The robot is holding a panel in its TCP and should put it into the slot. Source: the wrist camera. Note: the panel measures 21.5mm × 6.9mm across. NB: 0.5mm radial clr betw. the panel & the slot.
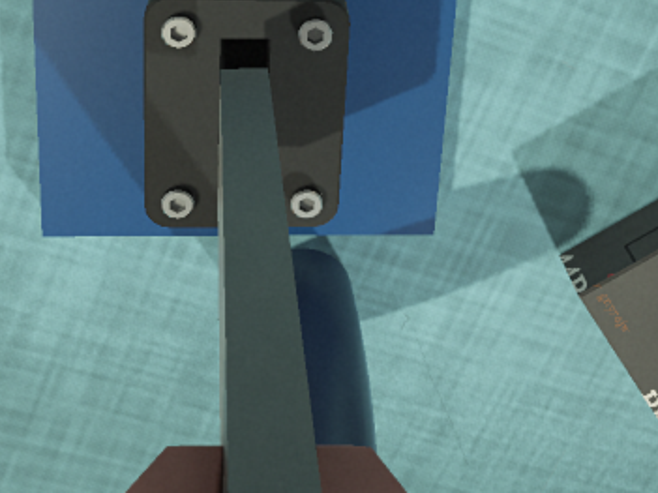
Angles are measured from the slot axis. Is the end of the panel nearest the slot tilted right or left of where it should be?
left
